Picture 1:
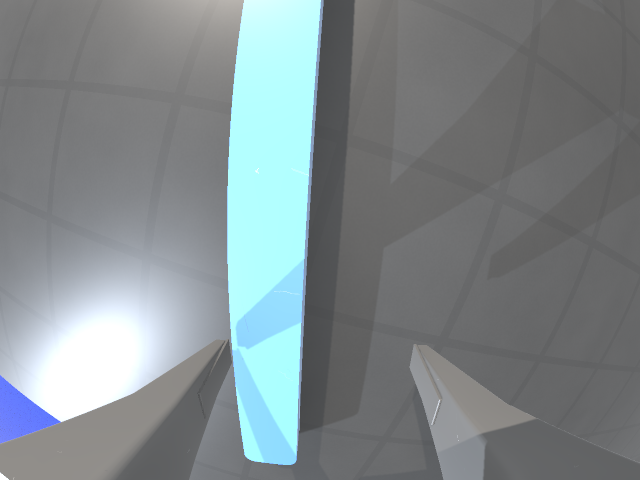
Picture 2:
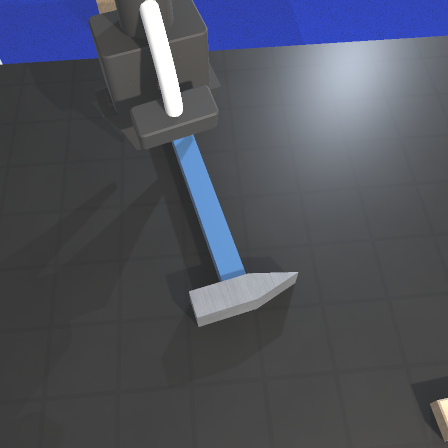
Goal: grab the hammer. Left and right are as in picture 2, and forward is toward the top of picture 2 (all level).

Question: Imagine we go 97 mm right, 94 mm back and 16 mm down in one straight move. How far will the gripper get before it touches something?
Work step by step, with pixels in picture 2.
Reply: Path of the gripper's tip: (166, 138) to (266, 228)
Height above the table: 21 mm to 5 mm
After 73 mm, a finger hits the hammer at (191, 193).
Answer: About 73 mm
